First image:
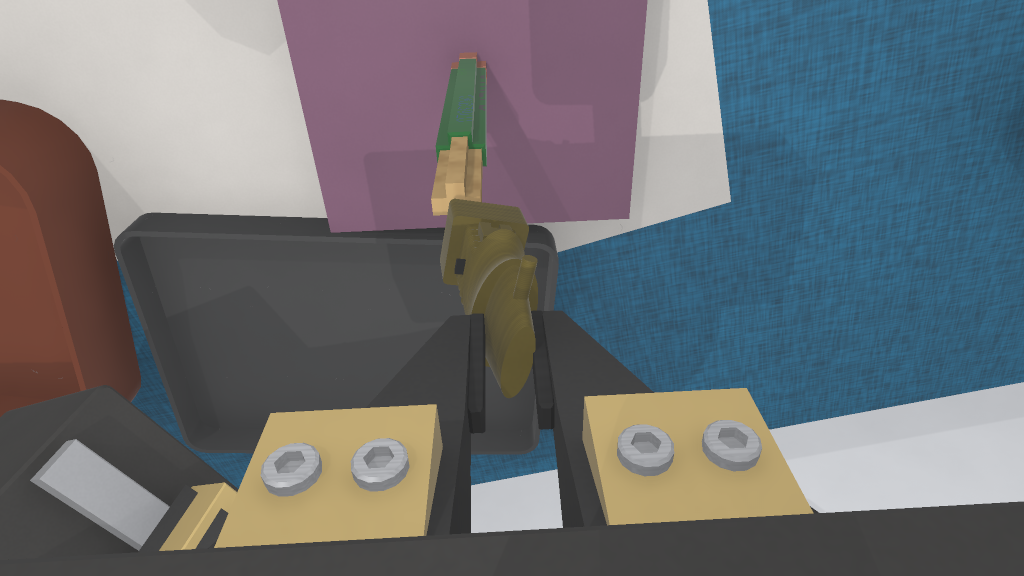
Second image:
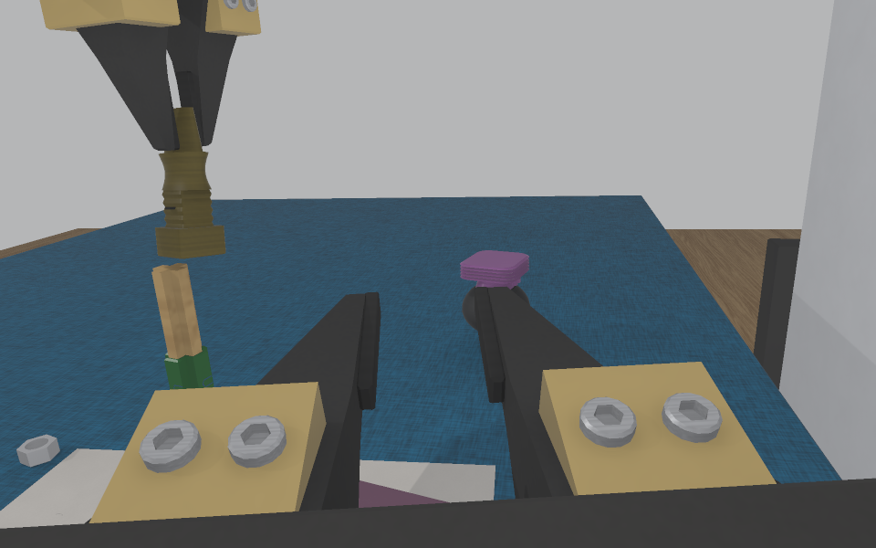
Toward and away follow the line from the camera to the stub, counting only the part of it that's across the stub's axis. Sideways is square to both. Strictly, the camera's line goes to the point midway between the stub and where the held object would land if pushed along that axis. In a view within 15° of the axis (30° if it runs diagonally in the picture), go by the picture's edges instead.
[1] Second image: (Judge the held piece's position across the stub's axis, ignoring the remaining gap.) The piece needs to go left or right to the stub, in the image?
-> Left

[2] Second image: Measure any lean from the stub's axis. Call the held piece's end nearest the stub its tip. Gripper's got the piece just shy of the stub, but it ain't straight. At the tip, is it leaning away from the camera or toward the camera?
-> Toward

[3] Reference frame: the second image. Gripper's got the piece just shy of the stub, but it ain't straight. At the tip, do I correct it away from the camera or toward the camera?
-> Away

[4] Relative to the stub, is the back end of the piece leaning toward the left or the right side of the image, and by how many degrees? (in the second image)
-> Toward the right side, 5 degrees

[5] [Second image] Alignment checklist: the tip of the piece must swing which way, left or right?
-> right
